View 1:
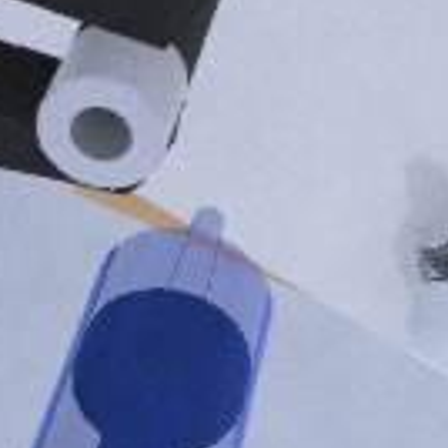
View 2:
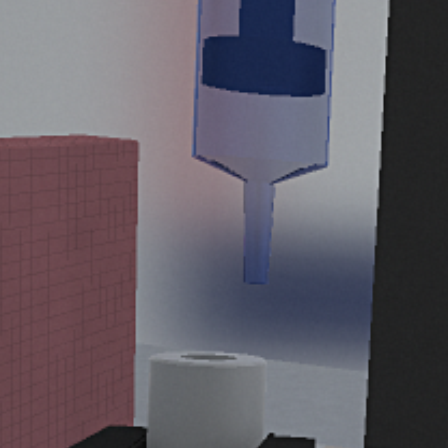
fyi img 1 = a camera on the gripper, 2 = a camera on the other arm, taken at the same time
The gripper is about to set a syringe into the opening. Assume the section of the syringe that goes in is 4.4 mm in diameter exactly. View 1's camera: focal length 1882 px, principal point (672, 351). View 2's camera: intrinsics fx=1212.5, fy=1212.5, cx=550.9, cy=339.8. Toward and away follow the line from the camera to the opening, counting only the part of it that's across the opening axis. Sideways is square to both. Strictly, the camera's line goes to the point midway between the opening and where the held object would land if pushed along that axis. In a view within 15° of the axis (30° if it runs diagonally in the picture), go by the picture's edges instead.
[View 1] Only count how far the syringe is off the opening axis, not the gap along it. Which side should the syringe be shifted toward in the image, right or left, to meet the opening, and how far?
Left, 15 mm

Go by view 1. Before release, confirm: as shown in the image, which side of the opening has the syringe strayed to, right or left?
Right

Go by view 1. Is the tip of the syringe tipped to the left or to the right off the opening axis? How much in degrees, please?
0.0°
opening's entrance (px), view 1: (101, 134)
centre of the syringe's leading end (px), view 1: (209, 219)
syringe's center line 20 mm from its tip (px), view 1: (181, 312)
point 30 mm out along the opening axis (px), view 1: (44, 267)
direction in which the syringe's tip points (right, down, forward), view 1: [-0.05, -0.57, 0.82]
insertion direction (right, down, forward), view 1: [-0.05, -0.57, 0.82]
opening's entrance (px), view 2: (209, 357)
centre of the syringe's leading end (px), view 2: (255, 283)
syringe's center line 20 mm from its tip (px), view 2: (261, 147)
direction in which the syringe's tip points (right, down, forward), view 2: [-0.06, 1.00, 0.08]
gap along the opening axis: 10 mm
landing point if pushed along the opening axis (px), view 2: (252, 349)
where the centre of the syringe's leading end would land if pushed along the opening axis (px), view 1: (221, 178)

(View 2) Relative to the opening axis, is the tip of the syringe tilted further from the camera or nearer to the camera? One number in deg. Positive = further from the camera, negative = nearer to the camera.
0.0
